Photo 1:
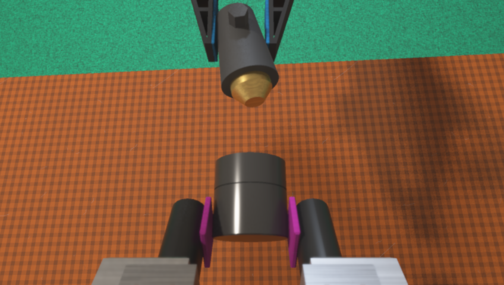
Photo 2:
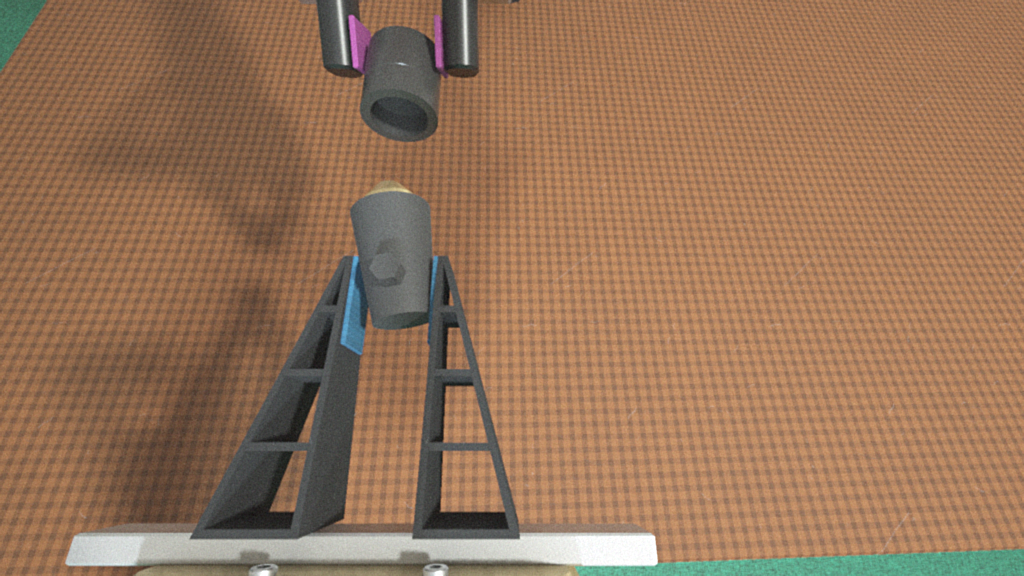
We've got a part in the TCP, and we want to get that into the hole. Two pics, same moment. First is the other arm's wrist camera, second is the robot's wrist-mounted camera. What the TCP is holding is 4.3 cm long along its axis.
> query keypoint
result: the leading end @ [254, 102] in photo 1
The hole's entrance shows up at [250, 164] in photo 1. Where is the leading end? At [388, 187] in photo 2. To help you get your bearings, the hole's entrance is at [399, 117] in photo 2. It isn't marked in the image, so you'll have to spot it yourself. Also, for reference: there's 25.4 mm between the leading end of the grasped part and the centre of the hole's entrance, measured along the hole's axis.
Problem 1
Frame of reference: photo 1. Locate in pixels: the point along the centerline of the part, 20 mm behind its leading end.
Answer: [244, 60]

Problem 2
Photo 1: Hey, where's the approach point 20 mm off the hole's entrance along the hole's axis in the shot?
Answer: [250, 113]

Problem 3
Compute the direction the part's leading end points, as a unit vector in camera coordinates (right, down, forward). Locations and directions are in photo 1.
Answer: [0.20, 0.91, -0.38]

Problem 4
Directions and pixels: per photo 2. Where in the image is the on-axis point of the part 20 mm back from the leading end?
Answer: [395, 246]

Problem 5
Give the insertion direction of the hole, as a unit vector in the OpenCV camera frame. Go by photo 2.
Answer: [0.00, -0.95, 0.32]

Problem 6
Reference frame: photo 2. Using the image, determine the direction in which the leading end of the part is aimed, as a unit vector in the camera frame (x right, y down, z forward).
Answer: [-0.20, -0.93, 0.31]

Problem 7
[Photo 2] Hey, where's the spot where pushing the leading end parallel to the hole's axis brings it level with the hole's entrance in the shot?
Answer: [395, 119]

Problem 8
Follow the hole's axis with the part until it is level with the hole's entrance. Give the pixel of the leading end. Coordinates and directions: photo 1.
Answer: [254, 164]

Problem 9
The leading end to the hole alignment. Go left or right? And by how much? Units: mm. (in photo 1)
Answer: Left, 1.6 mm

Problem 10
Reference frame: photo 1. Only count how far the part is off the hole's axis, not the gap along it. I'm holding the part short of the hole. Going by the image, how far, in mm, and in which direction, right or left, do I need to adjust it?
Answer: 1.6 mm, left

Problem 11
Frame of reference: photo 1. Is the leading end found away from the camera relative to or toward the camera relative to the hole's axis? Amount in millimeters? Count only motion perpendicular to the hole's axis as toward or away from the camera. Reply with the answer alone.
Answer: Away, 0.7 mm

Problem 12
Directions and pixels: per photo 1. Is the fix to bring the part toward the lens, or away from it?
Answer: Toward the lens, 0.7 mm.

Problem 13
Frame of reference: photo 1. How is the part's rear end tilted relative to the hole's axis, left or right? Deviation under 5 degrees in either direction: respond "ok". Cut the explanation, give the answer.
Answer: Left

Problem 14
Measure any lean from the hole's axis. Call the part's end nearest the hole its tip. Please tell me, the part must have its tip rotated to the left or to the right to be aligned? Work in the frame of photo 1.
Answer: To the left.
